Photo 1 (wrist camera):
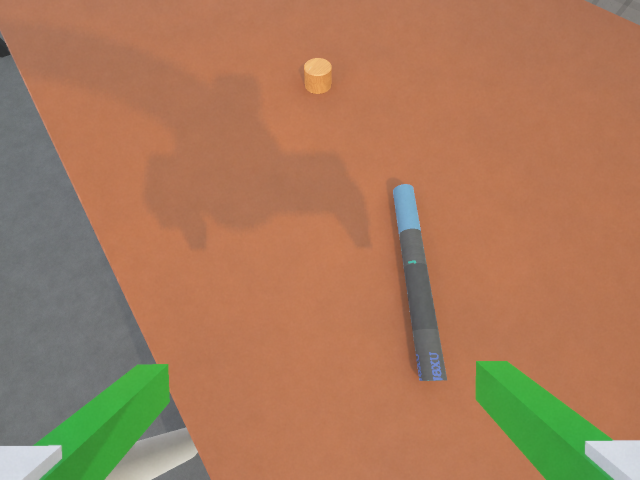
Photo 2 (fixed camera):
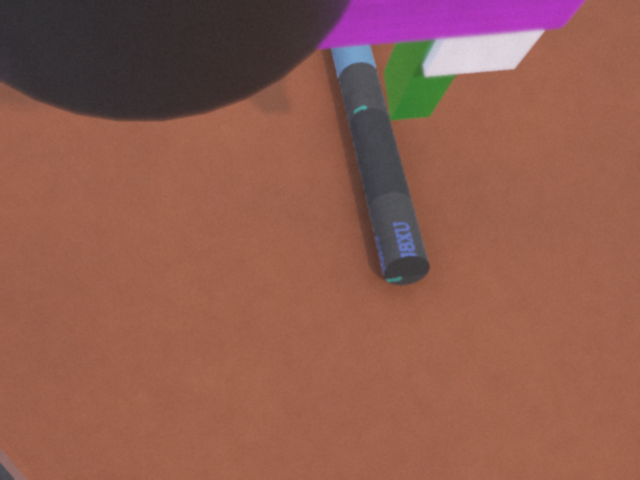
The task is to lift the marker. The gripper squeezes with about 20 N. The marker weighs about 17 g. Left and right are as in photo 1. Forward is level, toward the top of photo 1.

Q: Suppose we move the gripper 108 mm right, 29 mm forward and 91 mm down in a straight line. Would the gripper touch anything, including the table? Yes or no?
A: Yes
